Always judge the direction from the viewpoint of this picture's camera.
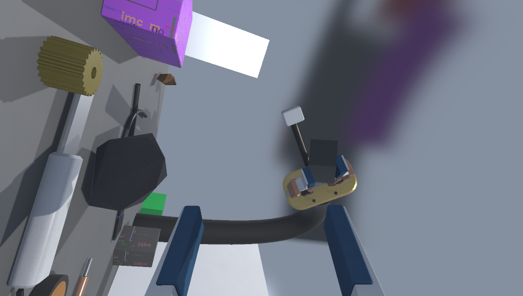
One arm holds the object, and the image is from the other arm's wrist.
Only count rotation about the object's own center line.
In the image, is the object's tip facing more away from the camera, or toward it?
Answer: Toward
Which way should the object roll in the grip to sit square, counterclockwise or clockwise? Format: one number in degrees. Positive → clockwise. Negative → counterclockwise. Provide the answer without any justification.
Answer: -26
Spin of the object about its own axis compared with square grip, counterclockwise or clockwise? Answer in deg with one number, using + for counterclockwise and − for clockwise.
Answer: -26
